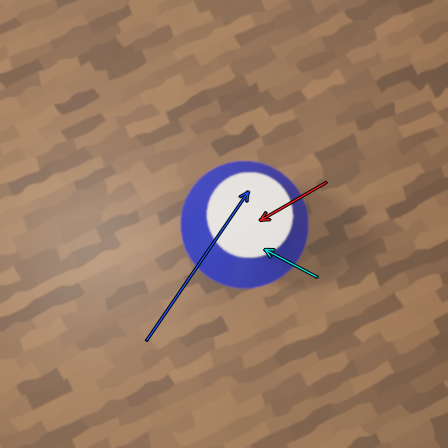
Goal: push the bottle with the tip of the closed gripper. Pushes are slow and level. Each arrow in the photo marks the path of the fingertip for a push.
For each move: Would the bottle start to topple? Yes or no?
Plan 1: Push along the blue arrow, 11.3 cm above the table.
Yes
